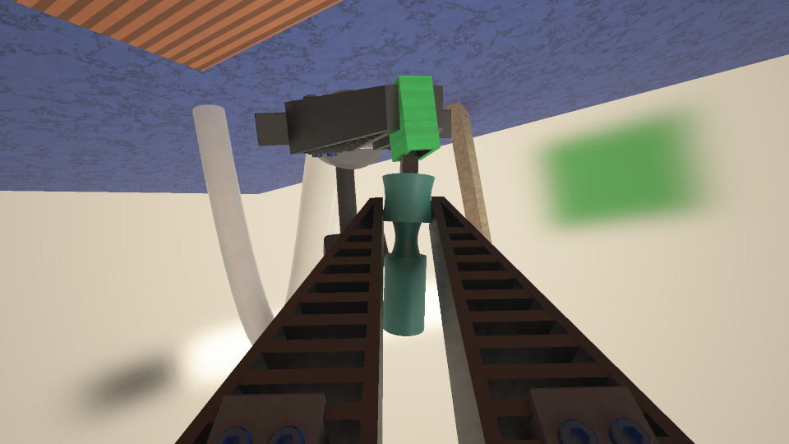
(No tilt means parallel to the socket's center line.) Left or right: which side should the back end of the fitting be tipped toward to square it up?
Right

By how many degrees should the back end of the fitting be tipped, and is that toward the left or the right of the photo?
9°, toward the right.

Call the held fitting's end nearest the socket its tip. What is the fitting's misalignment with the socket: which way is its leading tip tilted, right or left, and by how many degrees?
Right, 9 degrees

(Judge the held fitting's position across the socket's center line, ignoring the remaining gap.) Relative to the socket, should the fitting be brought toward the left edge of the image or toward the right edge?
It should be brought toward the right edge.
